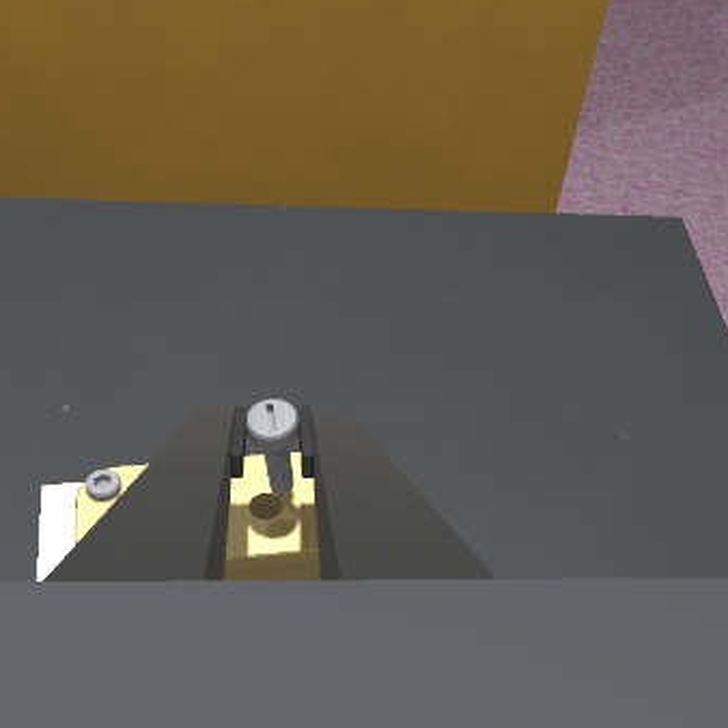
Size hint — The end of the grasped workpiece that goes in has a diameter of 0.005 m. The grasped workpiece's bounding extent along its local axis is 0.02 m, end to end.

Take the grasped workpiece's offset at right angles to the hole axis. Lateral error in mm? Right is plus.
3 mm
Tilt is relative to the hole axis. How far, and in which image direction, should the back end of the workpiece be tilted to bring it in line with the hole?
6° to the right
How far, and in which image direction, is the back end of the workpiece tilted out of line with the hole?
6° to the left
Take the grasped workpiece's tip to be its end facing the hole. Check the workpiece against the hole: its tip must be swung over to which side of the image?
Left
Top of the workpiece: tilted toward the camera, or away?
Toward
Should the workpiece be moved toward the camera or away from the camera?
toward the camera
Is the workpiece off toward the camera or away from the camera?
away from the camera
